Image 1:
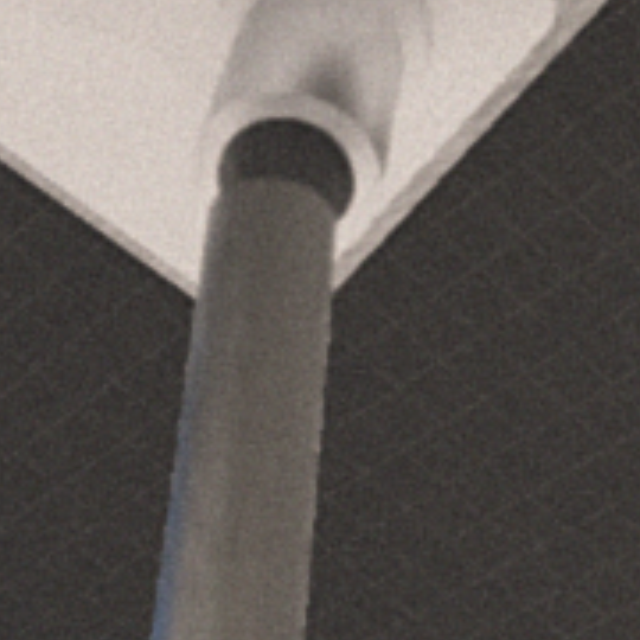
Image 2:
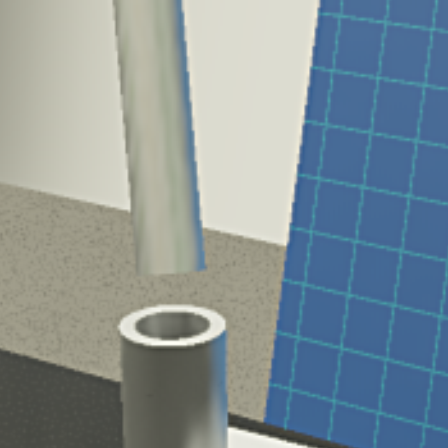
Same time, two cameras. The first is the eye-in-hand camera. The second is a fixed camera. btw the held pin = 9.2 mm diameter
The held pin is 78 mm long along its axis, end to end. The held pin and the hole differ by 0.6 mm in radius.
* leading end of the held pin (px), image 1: (272, 222)
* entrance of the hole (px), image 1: (286, 180)
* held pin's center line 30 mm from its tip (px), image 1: (234, 575)
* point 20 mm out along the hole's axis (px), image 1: (249, 312)
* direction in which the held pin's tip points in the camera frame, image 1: [-0.01, -0.78, 0.63]
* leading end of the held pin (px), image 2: (171, 272)
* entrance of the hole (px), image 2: (172, 325)
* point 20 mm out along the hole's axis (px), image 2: (168, 184)
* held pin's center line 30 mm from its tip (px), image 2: (151, 47)
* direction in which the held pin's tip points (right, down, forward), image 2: [0.09, 1.00, 0.04]
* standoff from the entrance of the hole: 7.7 mm
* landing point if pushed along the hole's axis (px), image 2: (172, 326)
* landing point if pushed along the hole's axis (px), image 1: (285, 175)

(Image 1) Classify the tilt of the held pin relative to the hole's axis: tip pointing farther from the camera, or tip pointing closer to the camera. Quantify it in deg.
closer, 19°

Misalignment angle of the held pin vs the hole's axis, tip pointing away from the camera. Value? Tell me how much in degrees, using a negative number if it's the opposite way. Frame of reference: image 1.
-19

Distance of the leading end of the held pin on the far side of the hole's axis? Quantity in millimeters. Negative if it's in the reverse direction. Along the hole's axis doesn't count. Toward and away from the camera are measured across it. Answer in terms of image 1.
-0.4

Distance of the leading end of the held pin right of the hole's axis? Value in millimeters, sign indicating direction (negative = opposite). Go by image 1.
-0.1

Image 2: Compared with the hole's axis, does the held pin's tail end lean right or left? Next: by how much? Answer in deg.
left, 3°

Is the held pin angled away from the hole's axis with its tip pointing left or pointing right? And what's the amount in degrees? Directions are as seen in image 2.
right, 3°
